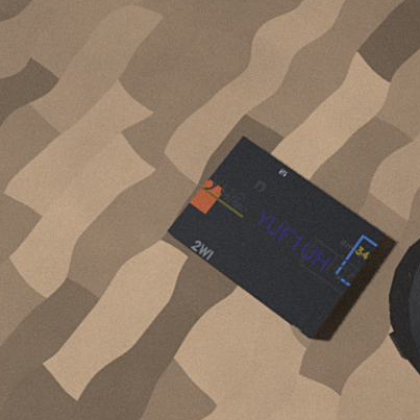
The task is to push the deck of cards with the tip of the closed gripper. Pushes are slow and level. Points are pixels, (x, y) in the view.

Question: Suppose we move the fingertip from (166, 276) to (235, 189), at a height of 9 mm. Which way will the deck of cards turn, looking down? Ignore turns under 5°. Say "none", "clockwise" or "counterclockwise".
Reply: clockwise
